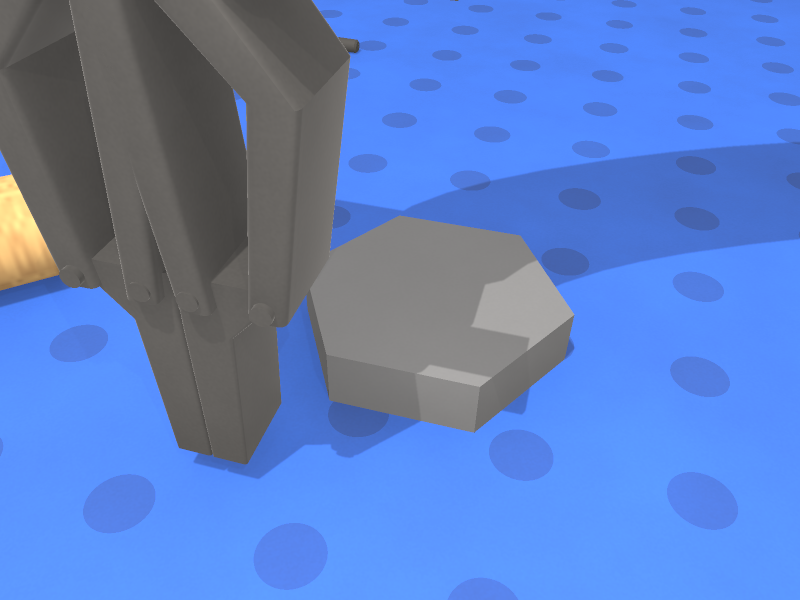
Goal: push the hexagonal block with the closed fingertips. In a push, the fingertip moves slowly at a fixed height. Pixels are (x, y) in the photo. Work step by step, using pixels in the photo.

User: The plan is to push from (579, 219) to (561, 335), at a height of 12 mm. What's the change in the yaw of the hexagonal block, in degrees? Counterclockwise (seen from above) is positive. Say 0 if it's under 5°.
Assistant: Center of mass: (432, 311)
Looking along the push, its line passes 38 mm left of the center of mass.
Pushing on the left turns it clockwise.
Answer: -21
